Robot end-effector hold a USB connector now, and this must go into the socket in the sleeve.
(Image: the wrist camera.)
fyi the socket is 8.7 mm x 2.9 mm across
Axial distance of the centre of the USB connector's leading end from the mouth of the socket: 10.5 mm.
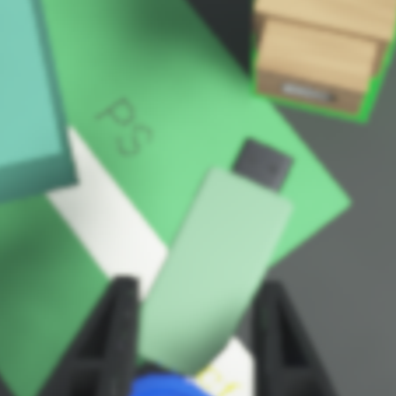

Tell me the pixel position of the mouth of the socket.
[308, 92]
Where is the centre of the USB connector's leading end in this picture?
[270, 147]
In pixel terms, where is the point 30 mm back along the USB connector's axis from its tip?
[183, 330]
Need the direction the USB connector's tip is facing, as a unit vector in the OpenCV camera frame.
[0.41, -0.88, 0.24]
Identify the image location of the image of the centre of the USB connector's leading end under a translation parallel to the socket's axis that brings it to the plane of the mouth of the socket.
[285, 83]
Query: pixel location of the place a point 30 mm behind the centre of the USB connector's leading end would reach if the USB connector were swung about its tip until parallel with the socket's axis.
[224, 344]
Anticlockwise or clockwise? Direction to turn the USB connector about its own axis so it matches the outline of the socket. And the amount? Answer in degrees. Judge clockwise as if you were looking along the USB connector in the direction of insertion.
Hard to tell from this view: somewhere between 2.0° clockwise and 28.0° anticlockwise. A closer look or another angle would help.
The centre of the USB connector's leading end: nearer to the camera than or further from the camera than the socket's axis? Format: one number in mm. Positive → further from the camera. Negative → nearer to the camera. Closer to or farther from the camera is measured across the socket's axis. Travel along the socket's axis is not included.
-1.6
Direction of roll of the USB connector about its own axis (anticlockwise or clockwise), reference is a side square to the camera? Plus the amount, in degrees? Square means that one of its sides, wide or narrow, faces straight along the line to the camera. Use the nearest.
Can't tell exactly from this view: somewhere between 10.0° clockwise and 20.0° anticlockwise. A closer look or another angle would help.
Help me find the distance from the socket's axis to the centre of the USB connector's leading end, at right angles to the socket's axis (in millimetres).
4.0 mm
